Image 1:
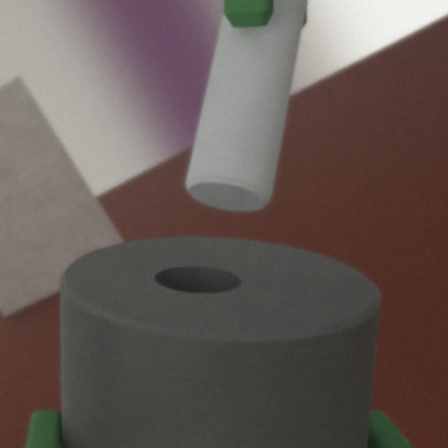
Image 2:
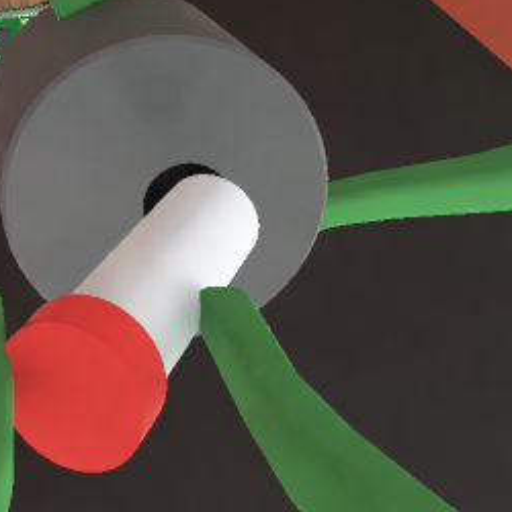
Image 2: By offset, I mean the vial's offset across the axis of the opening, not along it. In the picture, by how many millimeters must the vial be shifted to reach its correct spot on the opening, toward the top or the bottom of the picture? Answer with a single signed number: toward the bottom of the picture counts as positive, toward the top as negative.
+4.3 mm
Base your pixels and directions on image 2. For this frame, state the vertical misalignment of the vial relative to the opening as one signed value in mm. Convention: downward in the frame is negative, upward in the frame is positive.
+4.3 mm
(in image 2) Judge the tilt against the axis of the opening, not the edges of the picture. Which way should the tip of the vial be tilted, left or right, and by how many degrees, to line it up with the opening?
Left, 32 degrees
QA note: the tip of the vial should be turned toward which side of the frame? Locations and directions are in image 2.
Left
